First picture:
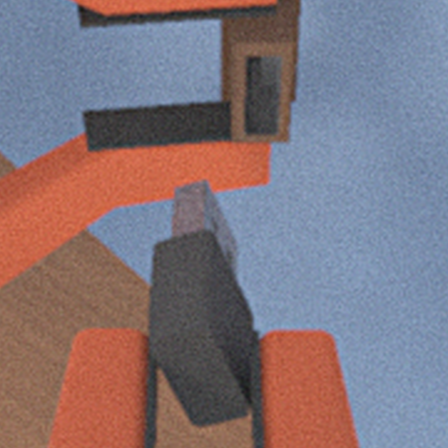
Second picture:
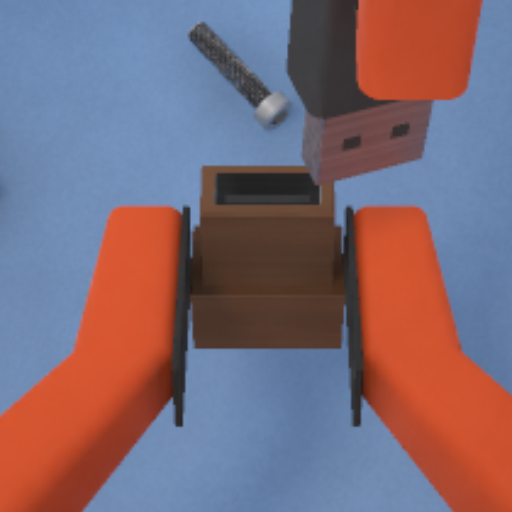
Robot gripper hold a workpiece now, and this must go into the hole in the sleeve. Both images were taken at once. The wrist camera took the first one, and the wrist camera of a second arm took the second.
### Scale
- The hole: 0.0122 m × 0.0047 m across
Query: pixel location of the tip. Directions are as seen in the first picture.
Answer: (206, 216)
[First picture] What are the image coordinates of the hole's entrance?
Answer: (262, 96)
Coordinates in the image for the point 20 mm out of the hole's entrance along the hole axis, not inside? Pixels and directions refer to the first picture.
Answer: (267, 185)
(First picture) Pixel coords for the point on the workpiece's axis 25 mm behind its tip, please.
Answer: (201, 354)
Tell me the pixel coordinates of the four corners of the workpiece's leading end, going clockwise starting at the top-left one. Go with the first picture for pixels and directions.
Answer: (173, 186), (206, 177), (238, 245), (206, 254)
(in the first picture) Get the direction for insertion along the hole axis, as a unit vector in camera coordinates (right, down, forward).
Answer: [-0.01, -0.65, 0.76]
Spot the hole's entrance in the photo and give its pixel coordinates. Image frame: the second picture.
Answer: (267, 188)
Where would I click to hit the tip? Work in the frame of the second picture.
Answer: (361, 157)
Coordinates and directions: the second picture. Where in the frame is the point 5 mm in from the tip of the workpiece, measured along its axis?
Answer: (366, 125)
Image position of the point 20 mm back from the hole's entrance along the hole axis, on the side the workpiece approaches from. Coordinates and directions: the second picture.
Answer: (267, 62)
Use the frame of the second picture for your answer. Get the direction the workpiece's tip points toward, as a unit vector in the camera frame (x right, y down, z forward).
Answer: [-0.05, 0.66, 0.75]
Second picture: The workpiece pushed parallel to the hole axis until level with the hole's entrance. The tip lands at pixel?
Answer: (355, 238)
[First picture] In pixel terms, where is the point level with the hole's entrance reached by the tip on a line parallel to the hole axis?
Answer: (206, 157)
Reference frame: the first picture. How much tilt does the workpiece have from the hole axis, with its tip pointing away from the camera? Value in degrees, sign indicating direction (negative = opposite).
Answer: -3
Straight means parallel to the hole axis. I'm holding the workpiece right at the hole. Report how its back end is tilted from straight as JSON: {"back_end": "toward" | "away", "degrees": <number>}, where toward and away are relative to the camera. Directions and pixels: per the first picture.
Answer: {"back_end": "away", "degrees": 3}
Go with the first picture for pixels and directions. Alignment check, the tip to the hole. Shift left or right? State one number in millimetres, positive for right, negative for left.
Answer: 8
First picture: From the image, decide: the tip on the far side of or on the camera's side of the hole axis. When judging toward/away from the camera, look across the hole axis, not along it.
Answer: far side
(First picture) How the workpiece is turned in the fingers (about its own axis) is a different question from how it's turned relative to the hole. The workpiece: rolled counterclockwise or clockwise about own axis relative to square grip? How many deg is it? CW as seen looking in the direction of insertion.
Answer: counterclockwise, 21 degrees
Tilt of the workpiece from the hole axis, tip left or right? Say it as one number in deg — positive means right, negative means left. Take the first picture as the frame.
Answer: 1
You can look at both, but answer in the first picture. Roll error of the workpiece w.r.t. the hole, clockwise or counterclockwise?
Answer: counterclockwise
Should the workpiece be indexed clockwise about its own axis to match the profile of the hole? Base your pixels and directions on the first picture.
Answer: yes
